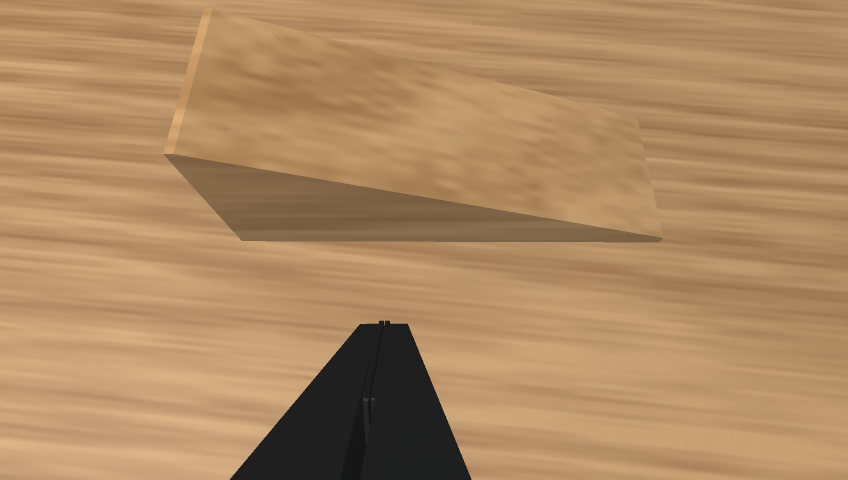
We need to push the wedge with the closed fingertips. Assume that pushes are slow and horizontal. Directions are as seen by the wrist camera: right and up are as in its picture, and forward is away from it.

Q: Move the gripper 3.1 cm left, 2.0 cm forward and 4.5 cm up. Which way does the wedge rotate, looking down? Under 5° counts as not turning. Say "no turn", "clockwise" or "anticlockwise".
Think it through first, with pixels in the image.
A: The push goes from [386, 354] to [277, 168].
In the image, it goes mostly up.
The center of mass is at [386, 150]. Projected to the push's height, it's at [387, 154].
The push's line passes left of the center of mass.
Pushing up, left of the center of mass, turns it clockwise.
Answer: clockwise

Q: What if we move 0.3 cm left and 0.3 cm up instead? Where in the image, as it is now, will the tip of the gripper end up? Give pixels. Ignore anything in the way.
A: [374, 341]

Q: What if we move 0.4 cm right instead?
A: [404, 354]
